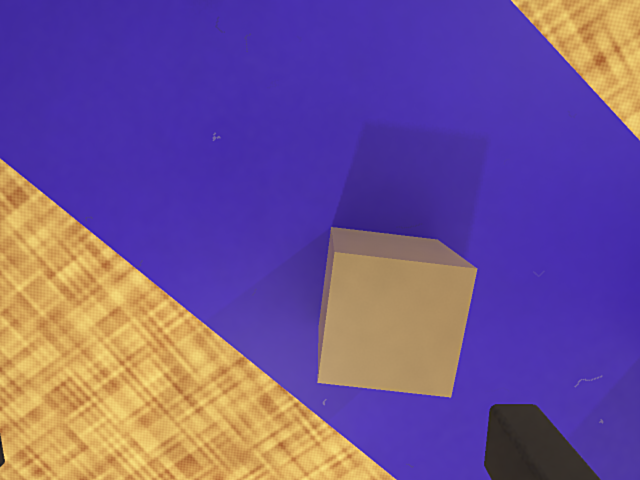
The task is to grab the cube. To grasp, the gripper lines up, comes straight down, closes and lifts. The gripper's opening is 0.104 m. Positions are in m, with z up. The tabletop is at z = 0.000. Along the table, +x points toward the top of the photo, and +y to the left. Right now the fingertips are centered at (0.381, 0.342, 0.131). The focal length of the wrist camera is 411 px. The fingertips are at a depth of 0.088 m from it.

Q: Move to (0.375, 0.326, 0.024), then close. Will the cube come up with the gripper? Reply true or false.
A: false

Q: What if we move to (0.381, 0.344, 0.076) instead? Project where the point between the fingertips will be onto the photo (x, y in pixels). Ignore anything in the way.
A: (268, 329)

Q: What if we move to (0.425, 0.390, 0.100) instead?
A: (80, 211)

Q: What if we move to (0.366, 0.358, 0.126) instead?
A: (180, 479)
